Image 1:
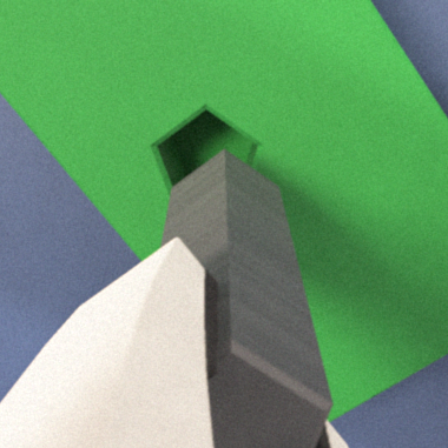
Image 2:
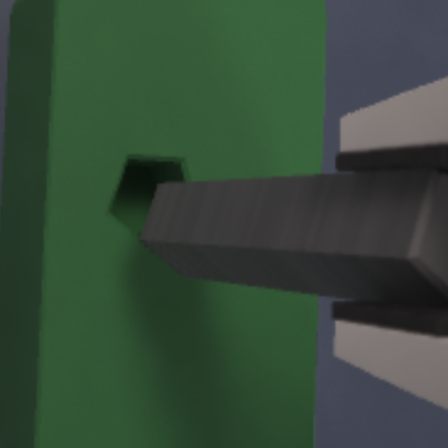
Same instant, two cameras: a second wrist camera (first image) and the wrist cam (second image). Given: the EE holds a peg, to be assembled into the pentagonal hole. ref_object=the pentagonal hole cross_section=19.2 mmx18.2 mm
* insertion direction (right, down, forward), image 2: [-0.36, 0.04, 0.93]
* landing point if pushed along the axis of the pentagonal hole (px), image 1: (228, 181)
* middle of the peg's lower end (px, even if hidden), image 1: (225, 202)
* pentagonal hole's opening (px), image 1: (207, 163)
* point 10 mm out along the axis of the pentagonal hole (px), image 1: (203, 178)
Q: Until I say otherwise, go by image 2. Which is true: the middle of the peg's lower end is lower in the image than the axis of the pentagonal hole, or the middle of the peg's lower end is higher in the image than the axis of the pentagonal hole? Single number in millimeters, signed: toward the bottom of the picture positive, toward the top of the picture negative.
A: 5.3
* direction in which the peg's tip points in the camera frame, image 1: [0.00, -0.37, 0.93]
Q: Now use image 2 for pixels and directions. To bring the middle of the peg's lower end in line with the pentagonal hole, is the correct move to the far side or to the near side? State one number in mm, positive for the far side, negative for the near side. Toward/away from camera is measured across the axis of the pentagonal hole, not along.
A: -0.7
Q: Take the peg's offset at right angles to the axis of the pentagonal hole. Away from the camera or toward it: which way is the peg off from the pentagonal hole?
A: away
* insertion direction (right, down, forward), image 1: [0.05, -0.40, 0.91]
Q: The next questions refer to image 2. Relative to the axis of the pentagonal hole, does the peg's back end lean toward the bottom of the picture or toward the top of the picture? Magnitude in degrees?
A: 0 degrees
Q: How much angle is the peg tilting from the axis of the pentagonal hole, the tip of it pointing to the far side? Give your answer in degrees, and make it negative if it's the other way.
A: -4
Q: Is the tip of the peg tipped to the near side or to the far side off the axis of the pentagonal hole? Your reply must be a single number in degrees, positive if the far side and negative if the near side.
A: -4
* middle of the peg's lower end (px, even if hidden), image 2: (181, 225)
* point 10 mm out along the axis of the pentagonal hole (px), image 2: (173, 198)
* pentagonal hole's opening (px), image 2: (154, 199)
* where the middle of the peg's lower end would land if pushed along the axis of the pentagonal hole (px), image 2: (158, 225)
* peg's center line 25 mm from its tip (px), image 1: (226, 249)
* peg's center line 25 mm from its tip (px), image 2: (248, 228)
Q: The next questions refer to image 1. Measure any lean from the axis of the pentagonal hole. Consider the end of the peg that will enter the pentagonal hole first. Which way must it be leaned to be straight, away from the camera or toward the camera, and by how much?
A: Toward the camera, 3°
